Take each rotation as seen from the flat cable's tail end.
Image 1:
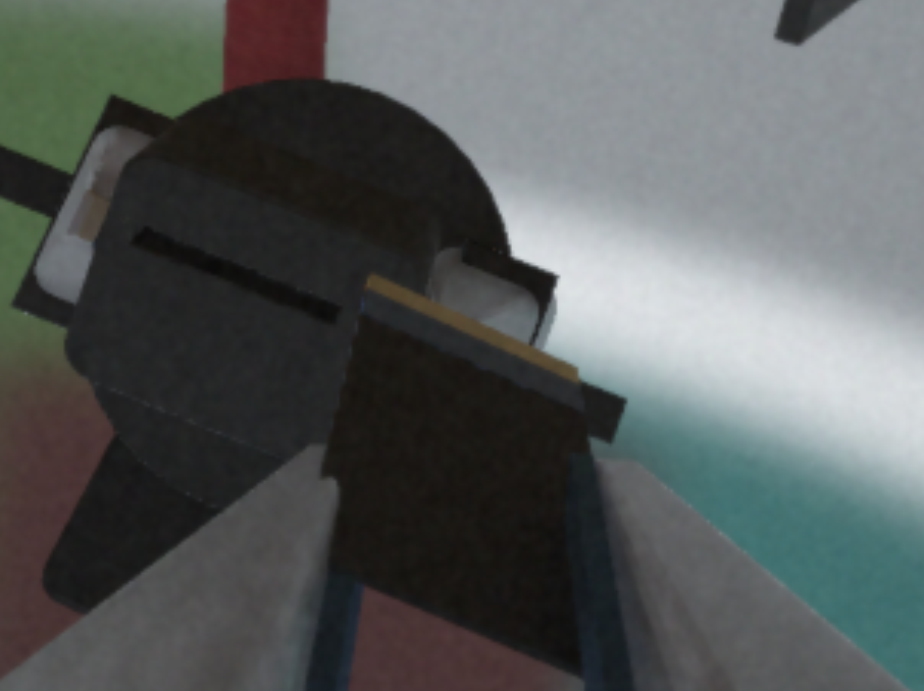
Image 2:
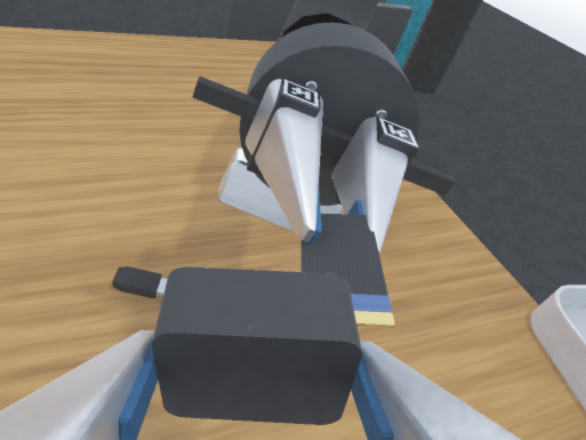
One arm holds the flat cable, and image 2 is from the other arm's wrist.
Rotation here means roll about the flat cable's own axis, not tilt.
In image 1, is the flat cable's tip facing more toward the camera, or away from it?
away

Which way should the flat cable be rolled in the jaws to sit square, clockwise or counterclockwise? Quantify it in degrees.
counterclockwise, 23°
